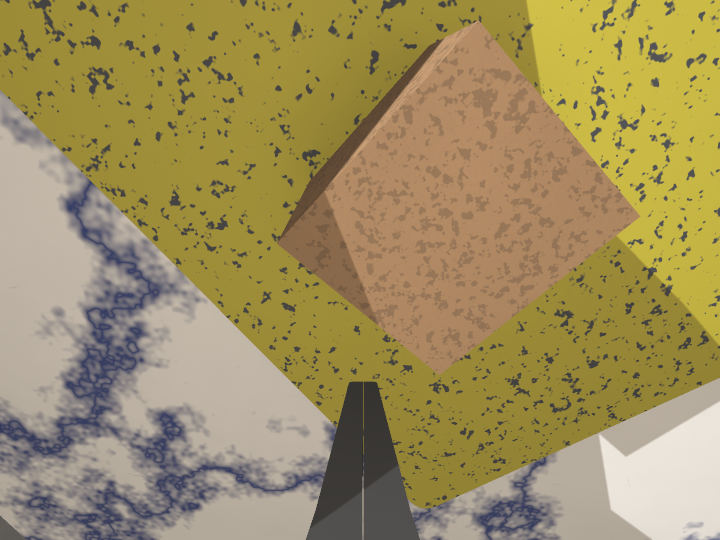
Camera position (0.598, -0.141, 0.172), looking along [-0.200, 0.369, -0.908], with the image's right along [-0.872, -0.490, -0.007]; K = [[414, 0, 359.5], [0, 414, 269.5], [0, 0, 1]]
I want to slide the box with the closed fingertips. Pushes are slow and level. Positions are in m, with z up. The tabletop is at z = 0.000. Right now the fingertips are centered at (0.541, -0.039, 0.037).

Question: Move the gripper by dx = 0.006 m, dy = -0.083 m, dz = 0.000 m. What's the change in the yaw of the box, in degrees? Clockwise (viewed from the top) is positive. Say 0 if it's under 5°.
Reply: -35

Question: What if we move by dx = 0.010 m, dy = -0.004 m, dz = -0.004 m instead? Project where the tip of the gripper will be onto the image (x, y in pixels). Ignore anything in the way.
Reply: (346, 367)

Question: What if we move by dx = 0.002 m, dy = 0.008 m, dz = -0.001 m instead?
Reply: (350, 397)
